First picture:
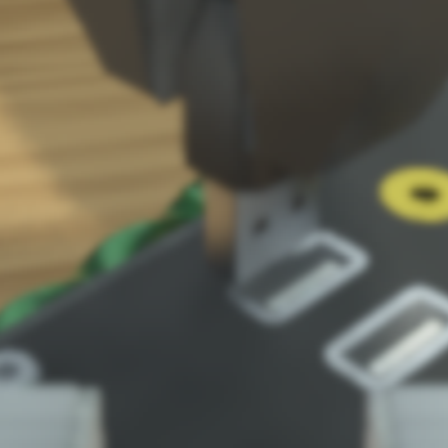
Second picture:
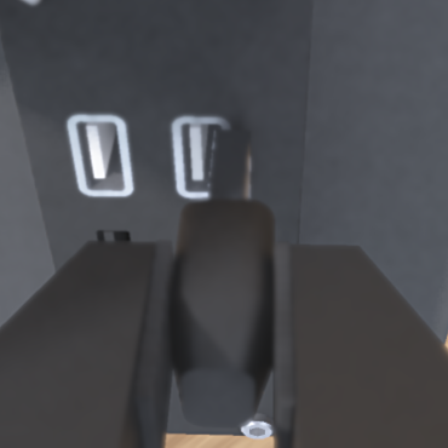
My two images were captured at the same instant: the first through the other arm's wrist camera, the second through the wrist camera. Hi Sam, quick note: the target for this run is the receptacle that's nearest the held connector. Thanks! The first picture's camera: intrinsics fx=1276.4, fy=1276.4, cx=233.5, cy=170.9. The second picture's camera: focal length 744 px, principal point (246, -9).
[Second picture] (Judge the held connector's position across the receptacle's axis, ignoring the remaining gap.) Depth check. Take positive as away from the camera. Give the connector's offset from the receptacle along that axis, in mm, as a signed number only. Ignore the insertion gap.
-1.2
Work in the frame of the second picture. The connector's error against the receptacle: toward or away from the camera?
Toward
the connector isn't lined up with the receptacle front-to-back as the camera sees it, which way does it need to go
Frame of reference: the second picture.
back, away from the camera
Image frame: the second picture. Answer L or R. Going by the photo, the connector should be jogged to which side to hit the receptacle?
L
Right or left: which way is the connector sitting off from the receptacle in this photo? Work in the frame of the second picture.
right
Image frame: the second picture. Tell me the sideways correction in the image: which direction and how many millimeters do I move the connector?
Left, 3.9 mm
